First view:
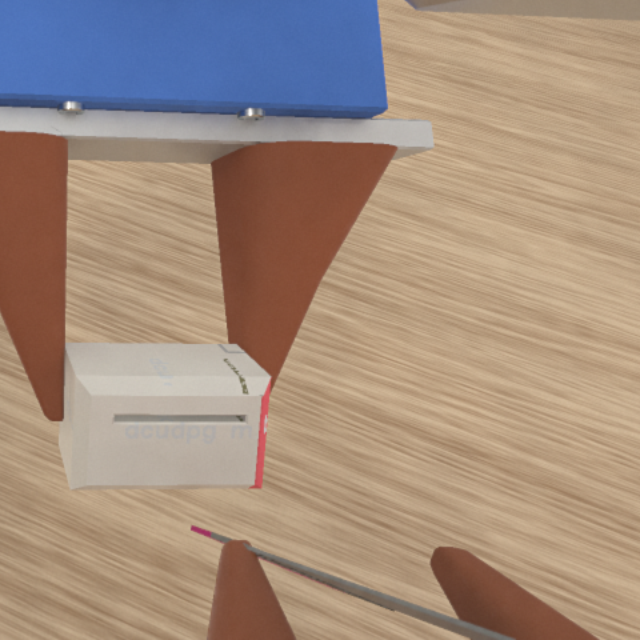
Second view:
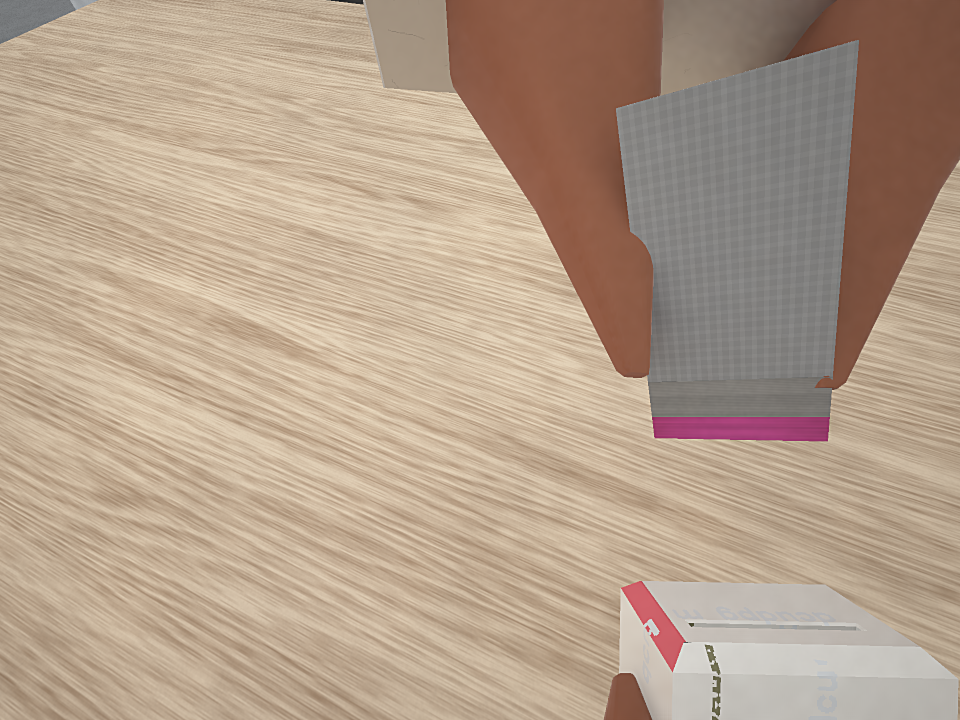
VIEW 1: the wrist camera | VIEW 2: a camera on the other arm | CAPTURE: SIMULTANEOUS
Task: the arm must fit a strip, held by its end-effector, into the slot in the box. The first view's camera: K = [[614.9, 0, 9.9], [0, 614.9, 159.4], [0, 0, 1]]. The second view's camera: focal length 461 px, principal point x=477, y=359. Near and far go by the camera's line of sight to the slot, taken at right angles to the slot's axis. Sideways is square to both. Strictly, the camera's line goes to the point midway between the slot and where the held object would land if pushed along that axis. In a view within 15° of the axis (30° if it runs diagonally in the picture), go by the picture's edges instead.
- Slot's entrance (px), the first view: x=180, y=419
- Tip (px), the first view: x=260, y=556
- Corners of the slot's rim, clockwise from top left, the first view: x=114, y=416, x=246, y=416, x=245, y=422, x=114, y=422
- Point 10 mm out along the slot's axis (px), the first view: x=203, y=454
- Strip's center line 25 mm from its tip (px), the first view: x=450, y=625
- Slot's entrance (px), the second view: x=774, y=624
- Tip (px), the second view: x=734, y=438
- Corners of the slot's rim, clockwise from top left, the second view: x=688, y=620, x=855, y=624, x=863, y=629, x=692, y=625
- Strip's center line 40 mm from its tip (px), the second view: x=726, y=139
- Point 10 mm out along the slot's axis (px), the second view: x=776, y=548
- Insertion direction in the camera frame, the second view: [-0.02, 1.00, 0.00]
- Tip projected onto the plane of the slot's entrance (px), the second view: x=731, y=602
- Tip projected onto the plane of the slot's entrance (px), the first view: x=194, y=451
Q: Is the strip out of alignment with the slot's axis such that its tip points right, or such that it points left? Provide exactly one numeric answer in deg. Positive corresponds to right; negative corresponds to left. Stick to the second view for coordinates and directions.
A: 1
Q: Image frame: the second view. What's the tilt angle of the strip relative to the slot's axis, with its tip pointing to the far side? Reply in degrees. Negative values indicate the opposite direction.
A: 30
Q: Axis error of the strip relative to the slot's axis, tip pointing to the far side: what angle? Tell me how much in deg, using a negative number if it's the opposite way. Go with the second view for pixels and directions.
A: 30
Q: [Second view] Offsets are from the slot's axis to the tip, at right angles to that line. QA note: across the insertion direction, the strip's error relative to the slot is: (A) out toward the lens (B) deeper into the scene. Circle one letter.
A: B
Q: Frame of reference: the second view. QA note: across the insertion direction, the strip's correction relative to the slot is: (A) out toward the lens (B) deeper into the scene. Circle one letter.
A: A
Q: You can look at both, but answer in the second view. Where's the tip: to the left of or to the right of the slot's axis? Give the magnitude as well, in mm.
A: Left, 5.1 mm
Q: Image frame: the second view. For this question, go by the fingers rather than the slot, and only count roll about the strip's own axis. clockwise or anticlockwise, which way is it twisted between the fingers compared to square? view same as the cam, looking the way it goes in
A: clockwise
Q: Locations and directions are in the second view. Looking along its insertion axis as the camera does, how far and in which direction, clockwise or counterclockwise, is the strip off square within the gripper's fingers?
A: It's 19° clockwise off square in the fingers.
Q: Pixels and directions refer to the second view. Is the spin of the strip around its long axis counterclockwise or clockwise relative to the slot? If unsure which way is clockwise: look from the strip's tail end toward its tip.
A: Clockwise
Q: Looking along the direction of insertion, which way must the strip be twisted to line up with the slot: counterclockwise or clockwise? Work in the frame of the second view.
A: counterclockwise
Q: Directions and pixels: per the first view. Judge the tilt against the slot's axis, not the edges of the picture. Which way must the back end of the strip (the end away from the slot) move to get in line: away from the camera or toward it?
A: Away from the camera
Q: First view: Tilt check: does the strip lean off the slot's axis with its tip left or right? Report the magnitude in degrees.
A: Left, 27 deg
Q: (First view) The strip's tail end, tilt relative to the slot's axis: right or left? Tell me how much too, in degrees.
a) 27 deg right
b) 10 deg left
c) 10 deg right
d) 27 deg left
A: a
